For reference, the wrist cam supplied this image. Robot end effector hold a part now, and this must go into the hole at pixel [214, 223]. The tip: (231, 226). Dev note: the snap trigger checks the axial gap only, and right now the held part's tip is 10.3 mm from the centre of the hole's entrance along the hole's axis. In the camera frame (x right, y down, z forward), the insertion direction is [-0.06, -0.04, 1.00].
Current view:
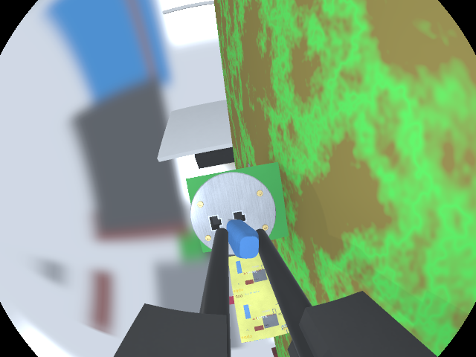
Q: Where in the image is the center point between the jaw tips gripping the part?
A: (240, 235)
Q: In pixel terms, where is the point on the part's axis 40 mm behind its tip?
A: (244, 242)
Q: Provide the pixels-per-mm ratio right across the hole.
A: 1.2
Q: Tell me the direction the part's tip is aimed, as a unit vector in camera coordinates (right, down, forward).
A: [-0.21, 0.06, 0.98]
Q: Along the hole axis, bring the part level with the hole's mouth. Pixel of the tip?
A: (231, 222)
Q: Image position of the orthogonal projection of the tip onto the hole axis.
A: (213, 227)
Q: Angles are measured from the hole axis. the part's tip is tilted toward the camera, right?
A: no
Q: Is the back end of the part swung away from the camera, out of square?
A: No
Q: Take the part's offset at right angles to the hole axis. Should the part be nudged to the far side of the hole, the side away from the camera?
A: Yes
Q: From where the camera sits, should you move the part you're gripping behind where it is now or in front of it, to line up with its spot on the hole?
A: Behind
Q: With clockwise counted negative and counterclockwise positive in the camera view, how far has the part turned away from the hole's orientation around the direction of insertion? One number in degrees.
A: -13°
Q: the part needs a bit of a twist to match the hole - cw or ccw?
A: ccw
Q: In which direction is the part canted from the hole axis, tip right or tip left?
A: Left
